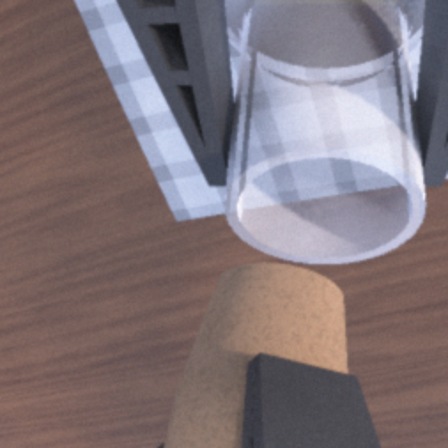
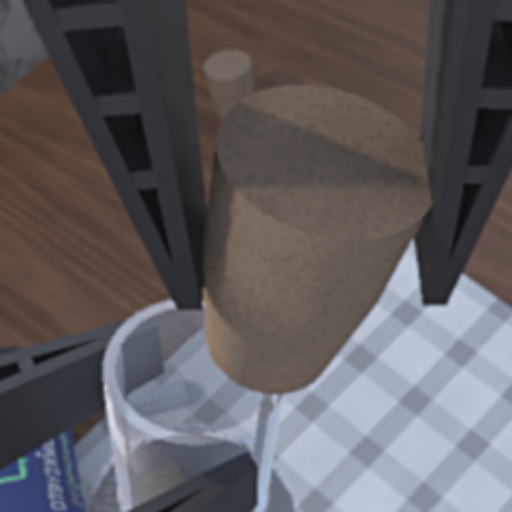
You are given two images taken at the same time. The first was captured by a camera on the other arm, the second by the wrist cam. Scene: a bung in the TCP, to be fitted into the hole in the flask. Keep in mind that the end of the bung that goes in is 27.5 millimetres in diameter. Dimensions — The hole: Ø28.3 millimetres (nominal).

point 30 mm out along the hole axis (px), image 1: (325, 388)
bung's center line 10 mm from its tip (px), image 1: (271, 349)
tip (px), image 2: (269, 340)
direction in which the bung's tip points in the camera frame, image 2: [-0.24, 0.49, 0.84]
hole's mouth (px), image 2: (195, 366)
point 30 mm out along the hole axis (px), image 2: (199, 243)
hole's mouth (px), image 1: (325, 213)
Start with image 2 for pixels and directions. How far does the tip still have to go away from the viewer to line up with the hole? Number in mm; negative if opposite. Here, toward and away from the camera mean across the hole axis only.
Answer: 1
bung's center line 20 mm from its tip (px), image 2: (293, 263)
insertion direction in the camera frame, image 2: [-0.15, 0.56, 0.82]
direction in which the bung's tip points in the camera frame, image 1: [0.11, -0.89, 0.45]
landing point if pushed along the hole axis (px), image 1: (281, 245)
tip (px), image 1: (280, 293)
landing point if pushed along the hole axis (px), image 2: (264, 374)
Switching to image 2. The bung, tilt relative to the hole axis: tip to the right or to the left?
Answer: left
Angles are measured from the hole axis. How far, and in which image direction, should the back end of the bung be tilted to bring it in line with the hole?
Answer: 5° to the left
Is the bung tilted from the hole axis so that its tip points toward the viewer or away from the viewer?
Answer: away
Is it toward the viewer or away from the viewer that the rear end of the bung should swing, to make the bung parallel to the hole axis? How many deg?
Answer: 4 deg away
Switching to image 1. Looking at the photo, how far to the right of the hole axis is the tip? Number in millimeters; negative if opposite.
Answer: -7
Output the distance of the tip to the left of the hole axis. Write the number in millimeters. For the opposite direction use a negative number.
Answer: 7
